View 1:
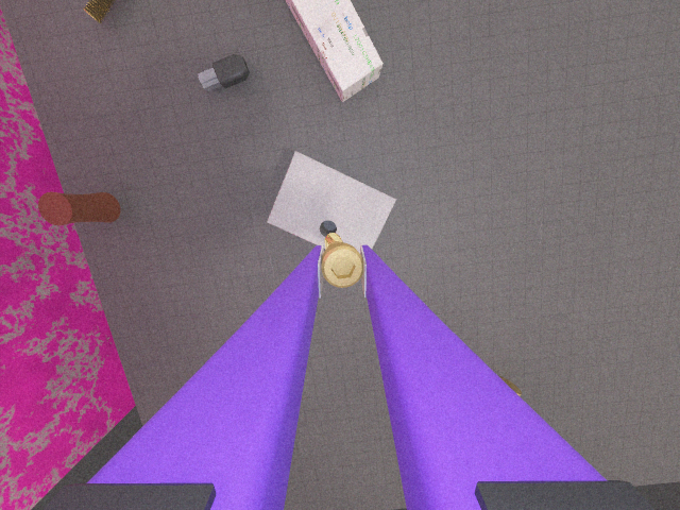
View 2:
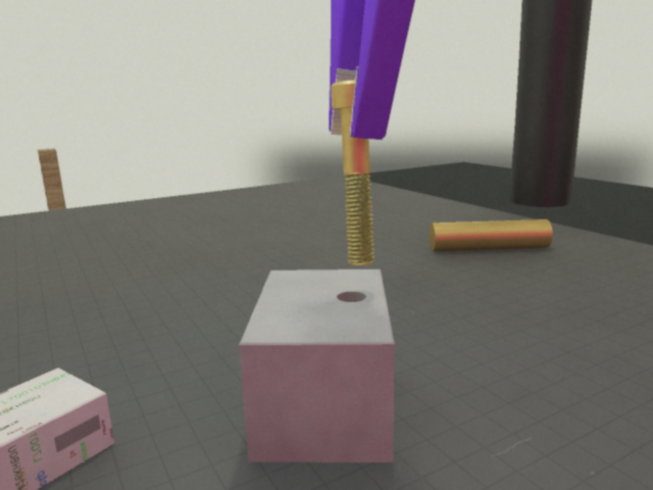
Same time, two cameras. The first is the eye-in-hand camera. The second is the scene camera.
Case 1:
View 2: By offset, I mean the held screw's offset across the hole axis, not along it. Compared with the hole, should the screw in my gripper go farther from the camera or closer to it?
It should go closer to the camera.
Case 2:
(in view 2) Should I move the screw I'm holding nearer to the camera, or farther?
I should move it nearer.
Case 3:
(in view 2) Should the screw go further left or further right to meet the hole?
left
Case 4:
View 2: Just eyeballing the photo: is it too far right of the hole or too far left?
It's too far right.
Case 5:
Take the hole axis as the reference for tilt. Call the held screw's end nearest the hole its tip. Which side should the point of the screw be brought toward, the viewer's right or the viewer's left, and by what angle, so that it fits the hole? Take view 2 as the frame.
The viewer's left, 2°
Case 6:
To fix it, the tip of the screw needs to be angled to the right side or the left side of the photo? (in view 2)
It needs to be angled to the left side.
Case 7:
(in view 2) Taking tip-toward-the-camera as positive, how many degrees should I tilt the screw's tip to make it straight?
-5 degrees
